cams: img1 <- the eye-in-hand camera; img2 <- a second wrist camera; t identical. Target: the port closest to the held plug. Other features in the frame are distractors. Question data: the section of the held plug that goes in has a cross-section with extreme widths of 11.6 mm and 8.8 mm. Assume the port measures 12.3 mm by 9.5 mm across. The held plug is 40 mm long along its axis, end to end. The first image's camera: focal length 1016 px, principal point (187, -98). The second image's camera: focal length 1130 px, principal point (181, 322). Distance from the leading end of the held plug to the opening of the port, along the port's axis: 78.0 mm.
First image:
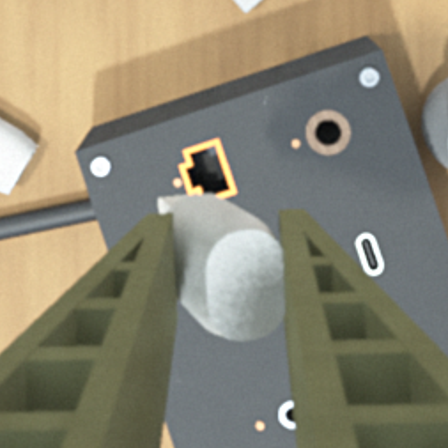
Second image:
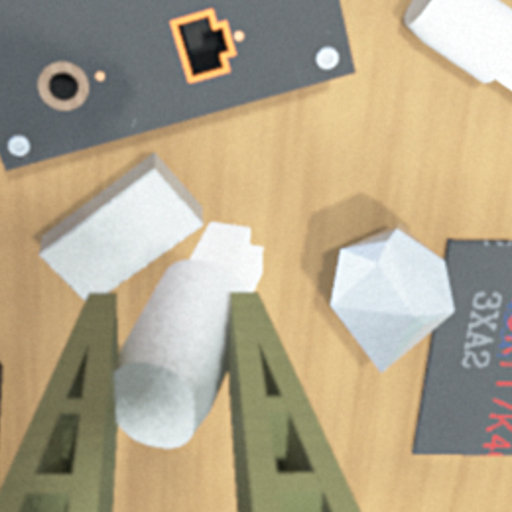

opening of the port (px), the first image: (209, 171)
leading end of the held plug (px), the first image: (177, 228)
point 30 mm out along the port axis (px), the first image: (206, 205)
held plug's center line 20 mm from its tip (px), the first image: (208, 253)
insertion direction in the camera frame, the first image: [0.05, 0.01, 1.00]
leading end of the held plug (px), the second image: (230, 254)
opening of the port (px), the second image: (200, 46)
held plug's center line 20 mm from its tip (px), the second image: (194, 323)
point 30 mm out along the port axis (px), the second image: (203, 95)
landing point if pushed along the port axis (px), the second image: (215, 88)
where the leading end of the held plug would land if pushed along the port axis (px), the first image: (195, 135)
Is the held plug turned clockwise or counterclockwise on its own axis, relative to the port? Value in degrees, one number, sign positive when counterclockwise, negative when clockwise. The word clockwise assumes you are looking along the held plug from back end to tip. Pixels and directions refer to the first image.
-16
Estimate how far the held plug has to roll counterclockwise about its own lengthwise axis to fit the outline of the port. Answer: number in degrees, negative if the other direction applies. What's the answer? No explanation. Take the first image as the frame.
16
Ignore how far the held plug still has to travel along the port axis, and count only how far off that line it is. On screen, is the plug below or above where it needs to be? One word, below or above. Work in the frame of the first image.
above
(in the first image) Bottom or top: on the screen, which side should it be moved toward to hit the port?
bottom
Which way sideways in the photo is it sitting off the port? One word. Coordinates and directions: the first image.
left
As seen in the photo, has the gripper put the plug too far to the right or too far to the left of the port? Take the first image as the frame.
It has put it too far to the left.
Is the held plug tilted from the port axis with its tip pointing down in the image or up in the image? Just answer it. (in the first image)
down
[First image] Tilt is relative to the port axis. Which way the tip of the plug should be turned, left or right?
It should be turned to the right.
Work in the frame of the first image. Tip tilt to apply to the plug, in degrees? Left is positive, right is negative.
-18°
